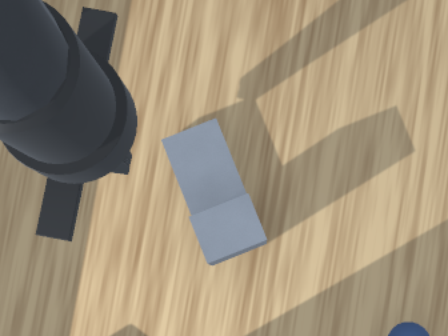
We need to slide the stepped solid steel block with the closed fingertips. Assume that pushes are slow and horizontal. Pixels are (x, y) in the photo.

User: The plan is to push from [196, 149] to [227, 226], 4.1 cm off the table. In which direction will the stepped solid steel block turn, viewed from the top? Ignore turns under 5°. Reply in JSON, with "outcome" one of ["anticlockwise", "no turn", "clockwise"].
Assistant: {"outcome": "no turn"}

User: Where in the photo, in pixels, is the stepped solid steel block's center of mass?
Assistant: [221, 210]

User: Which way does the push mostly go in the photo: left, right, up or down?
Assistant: down
